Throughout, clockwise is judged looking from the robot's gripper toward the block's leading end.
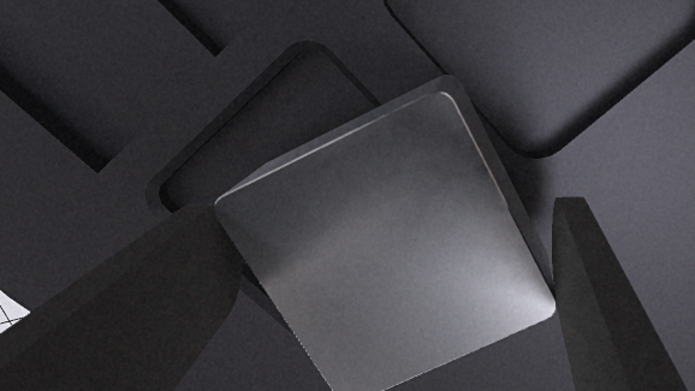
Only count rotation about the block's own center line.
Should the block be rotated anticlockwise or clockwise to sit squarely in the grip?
Clockwise
